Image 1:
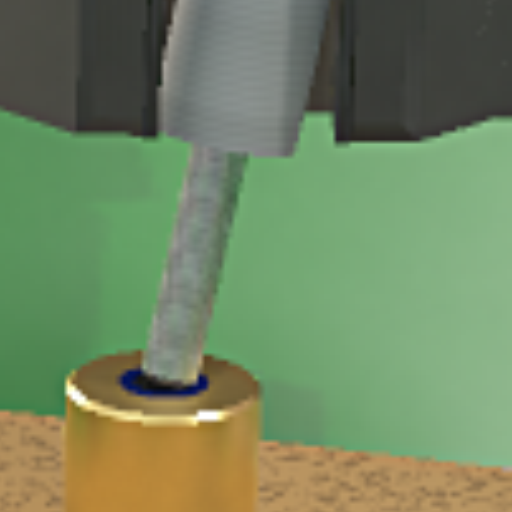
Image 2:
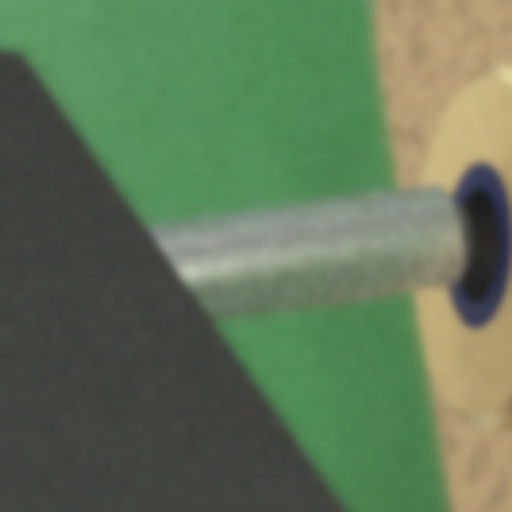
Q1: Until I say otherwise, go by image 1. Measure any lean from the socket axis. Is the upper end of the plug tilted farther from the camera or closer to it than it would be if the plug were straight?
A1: farther

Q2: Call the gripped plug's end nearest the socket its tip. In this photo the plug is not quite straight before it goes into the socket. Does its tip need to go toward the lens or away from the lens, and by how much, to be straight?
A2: Away from the lens, 7.2°

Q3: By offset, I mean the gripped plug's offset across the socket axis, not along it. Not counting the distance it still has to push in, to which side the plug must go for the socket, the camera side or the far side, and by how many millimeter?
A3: To the far side, 1 mm.

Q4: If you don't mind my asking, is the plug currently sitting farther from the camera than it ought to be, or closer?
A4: closer

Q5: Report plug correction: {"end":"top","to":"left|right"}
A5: {"end":"top","to":"left"}
